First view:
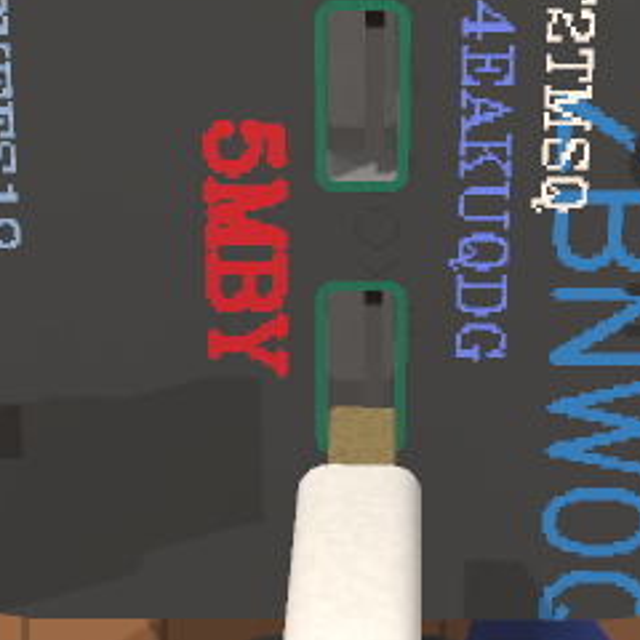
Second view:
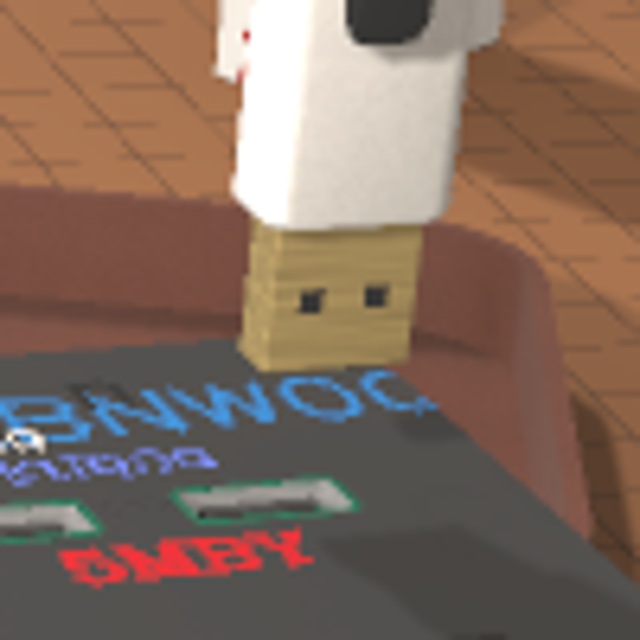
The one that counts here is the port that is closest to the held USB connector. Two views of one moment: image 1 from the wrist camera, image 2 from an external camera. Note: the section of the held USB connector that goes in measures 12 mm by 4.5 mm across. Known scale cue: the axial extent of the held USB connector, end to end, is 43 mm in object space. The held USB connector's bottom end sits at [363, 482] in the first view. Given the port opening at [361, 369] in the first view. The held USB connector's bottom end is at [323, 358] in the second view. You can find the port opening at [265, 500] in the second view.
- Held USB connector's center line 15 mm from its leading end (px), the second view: [345, 169]
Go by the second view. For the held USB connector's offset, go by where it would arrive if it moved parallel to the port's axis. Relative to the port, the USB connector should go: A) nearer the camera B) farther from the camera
A
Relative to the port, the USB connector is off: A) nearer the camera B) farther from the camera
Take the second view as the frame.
B
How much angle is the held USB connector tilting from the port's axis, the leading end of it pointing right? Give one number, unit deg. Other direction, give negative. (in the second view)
-0.7
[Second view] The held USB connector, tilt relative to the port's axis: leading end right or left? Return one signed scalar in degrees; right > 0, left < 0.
-0.7
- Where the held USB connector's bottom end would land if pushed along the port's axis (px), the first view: [363, 414]
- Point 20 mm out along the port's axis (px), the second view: [289, 251]
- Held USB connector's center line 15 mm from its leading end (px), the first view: [358, 586]
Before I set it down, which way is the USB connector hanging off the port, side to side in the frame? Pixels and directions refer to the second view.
Right
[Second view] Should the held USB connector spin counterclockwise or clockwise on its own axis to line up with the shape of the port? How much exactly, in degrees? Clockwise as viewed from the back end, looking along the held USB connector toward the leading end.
0.2° clockwise
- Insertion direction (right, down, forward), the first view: [0.00, -0.43, 0.90]
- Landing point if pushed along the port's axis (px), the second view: [309, 495]
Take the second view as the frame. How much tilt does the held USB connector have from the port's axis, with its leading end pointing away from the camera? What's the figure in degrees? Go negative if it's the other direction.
+1.2
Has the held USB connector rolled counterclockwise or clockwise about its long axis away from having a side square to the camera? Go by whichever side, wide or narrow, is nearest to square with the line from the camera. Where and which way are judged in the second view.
Counterclockwise
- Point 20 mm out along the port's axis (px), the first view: [361, 492]
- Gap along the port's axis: 0.0112 m
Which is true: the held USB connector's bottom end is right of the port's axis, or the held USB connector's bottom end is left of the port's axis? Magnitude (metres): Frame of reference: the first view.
0.0001 m right
